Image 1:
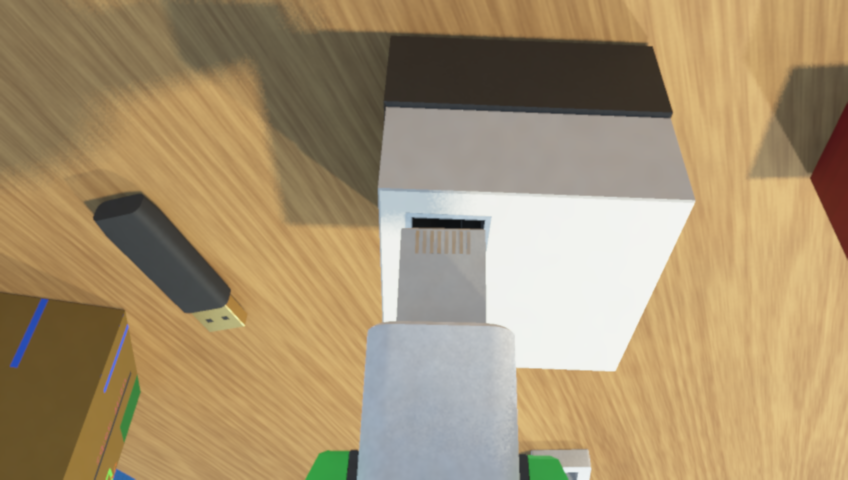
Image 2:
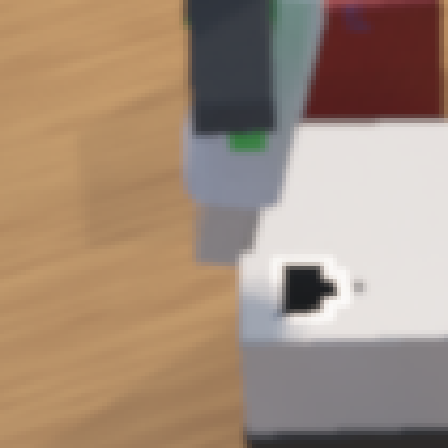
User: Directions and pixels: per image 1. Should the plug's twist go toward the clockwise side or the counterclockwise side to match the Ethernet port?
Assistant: clockwise
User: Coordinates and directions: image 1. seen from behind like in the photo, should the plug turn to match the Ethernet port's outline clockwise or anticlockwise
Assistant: clockwise
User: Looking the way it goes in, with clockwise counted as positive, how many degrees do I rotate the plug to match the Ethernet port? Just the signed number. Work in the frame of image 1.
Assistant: +2
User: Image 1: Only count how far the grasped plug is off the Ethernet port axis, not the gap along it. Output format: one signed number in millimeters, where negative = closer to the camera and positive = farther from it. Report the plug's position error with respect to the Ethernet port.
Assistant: -12.5
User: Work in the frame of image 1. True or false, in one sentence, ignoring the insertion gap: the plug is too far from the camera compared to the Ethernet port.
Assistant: False, it is not too far from the camera.
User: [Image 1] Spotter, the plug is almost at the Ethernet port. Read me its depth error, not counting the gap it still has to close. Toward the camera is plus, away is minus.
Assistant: +12.5 mm
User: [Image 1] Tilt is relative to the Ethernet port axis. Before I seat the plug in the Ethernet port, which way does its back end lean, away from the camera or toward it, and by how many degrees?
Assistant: Away from the camera, by 12 degrees.
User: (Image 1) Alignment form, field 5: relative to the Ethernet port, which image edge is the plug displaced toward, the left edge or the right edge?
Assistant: Left edge
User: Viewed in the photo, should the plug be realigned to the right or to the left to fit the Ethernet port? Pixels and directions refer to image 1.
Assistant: Right
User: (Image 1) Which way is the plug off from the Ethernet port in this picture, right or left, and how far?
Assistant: Left, 0.6 mm
